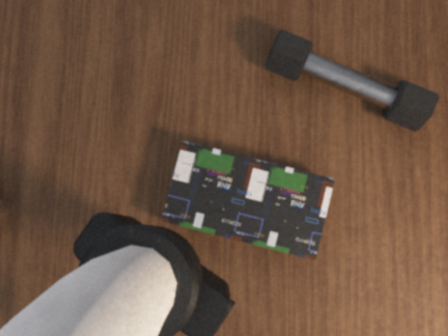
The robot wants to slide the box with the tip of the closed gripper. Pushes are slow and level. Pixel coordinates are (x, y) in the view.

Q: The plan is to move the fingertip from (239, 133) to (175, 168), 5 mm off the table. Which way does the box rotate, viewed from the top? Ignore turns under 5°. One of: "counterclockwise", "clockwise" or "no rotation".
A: counterclockwise
